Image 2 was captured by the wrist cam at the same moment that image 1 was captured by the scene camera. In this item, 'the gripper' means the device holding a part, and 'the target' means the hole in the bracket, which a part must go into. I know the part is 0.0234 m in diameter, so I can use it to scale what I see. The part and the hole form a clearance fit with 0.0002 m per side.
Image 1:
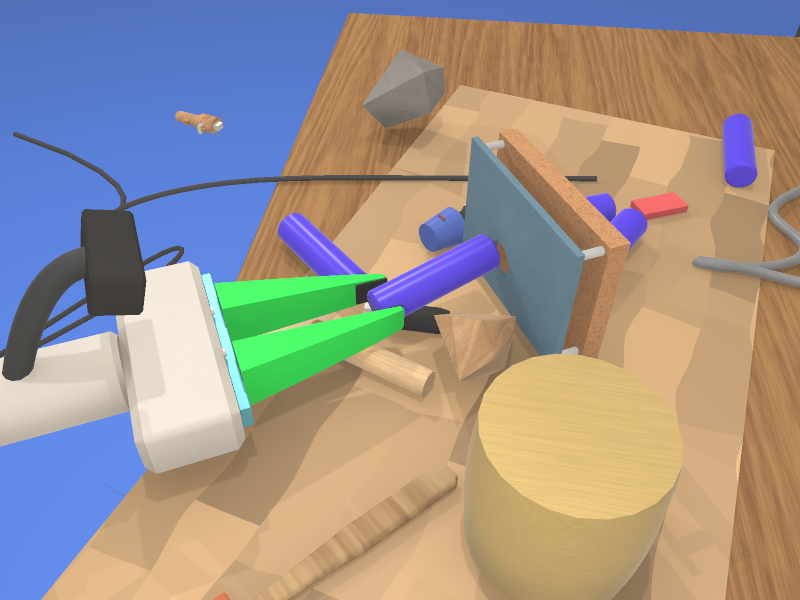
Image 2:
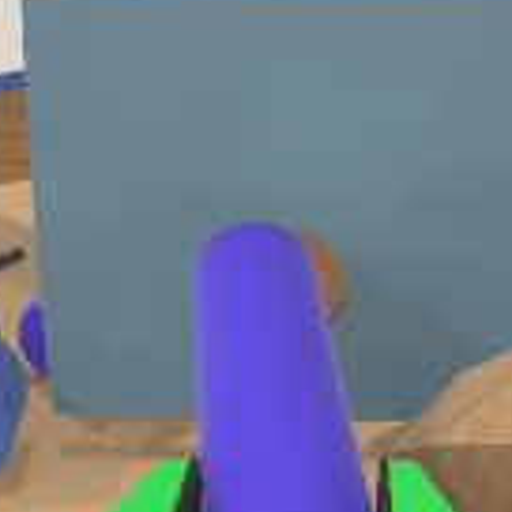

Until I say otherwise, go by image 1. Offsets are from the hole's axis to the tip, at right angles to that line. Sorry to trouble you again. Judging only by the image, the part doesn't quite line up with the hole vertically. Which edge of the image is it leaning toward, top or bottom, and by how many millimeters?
Top, 6.8 mm

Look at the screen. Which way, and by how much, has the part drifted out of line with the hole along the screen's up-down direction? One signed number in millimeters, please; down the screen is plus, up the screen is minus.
-6.8 mm

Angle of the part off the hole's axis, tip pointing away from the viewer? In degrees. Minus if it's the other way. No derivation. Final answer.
-1

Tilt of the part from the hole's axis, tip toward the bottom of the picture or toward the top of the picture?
Up

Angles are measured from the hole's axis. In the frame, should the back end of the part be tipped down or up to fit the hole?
up

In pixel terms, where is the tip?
(491, 249)

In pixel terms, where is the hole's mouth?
(499, 259)

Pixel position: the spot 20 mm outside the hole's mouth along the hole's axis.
(470, 266)

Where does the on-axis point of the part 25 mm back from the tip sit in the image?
(457, 267)

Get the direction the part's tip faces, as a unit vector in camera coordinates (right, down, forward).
[0.86, -0.45, 0.24]

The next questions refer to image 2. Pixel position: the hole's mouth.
(286, 285)

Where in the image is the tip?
(254, 272)

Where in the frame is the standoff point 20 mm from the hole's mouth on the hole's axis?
(281, 320)

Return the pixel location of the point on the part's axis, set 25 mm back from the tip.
(262, 339)

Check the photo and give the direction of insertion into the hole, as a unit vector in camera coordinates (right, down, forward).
[0.00, -0.30, 0.95]

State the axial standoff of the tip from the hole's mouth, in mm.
3.0

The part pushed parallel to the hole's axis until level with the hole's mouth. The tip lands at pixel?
(255, 268)

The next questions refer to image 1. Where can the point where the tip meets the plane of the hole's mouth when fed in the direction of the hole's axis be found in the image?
(495, 248)
